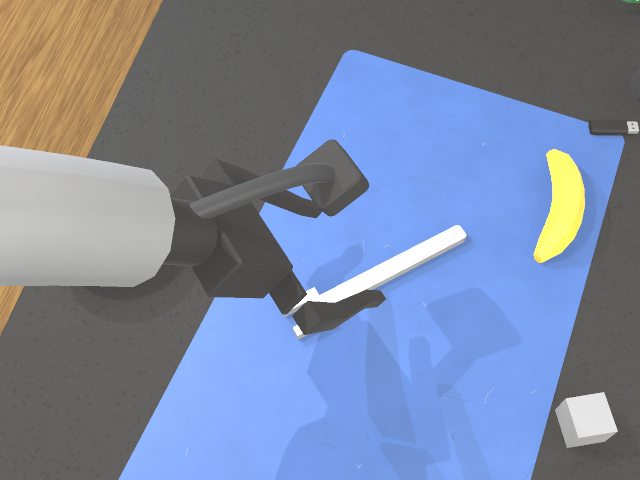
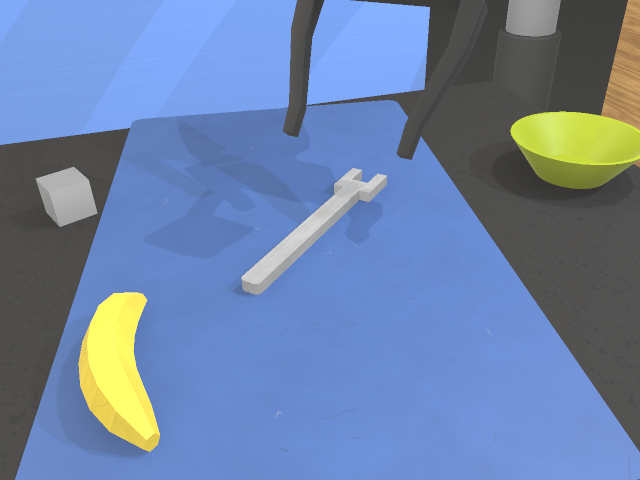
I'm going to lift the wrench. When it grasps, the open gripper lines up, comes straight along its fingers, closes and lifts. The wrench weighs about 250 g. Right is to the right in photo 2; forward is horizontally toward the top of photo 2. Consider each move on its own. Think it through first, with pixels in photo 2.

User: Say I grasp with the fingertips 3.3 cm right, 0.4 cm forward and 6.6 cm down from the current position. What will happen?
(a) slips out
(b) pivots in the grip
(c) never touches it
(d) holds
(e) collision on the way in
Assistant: Open fingertips: (336, 201) and (435, 225)
Their height above the table: -0.2 cm
Way in: a finger hits the wrench at (337, 181).
Answer: e

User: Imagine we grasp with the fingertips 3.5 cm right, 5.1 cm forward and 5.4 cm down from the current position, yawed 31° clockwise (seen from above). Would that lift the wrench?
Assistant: Open fingertips: (354, 157) and (412, 195)
Their height above the table: 1.0 cm
Way in: clear.
The fingers overlap it by 0.2 cm from their tips.
They meet a corner or a slope.
That's too steep for friction to hold.
Answer: No

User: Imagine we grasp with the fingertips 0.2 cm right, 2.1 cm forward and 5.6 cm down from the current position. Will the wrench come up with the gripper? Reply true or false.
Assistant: Open fingertips: (301, 183) and (395, 205)
Their height above the table: 0.8 cm
Way in: clear.
The fingers overlap it by 0.6 cm from their tips.
Width at the pads: 1.5 cm
Once gripped, the pads press on it head-on.
Weight: about 250 g
Center of mass: (323, 219)
The pads can hold that.
Answer: true
